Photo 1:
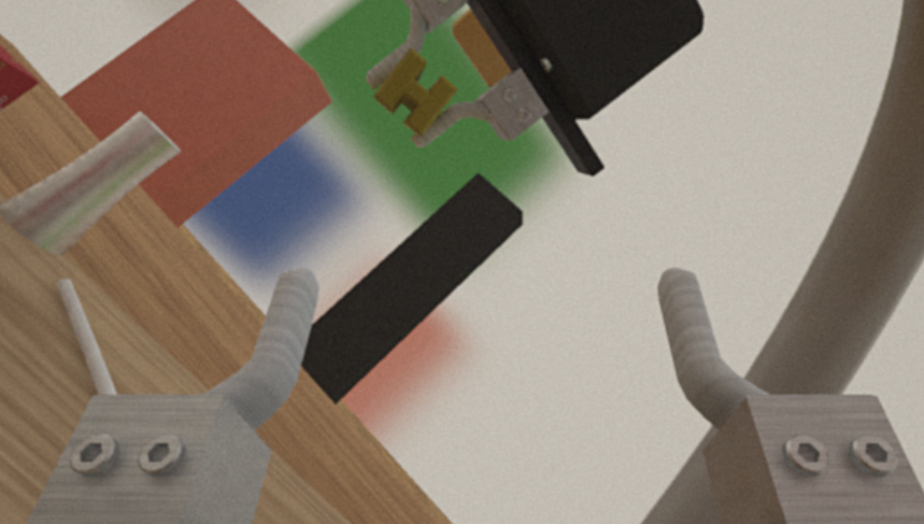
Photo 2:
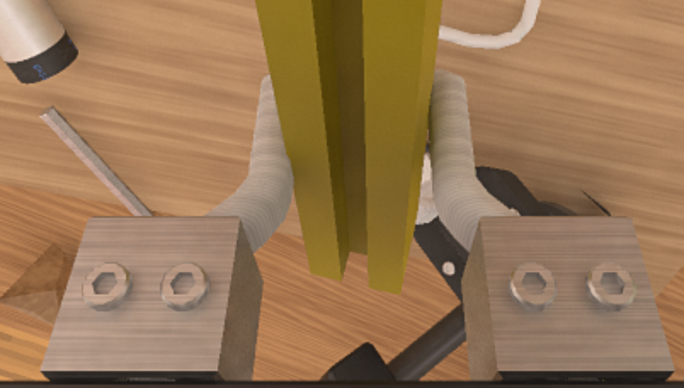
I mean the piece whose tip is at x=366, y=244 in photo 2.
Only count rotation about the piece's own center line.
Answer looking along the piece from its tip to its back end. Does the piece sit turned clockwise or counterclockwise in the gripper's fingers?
counterclockwise
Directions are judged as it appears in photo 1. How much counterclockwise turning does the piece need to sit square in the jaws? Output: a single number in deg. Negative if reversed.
-14
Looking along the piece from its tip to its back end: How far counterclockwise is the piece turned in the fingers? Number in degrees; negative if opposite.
14
